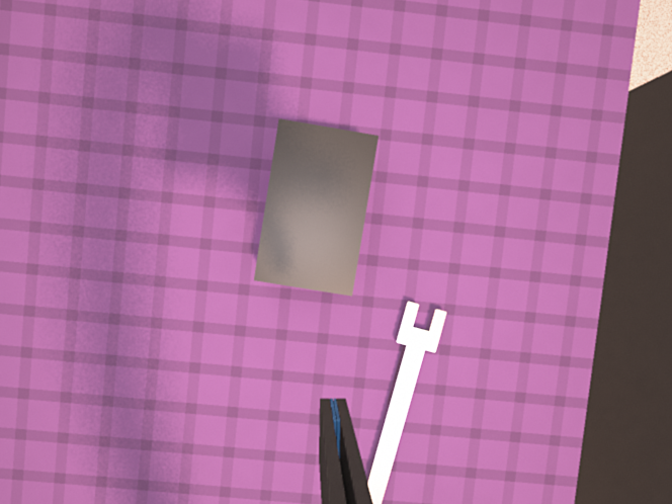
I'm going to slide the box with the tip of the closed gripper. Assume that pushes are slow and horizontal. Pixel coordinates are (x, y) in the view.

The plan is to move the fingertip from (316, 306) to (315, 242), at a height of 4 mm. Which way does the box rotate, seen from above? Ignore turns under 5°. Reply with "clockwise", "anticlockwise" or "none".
none
